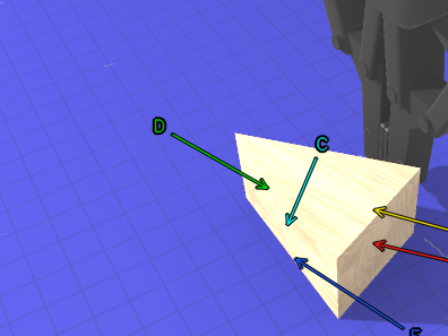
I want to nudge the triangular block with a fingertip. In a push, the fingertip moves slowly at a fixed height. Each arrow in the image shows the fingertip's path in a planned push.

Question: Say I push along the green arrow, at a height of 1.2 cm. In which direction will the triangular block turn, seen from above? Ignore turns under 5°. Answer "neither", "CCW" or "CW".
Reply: neither
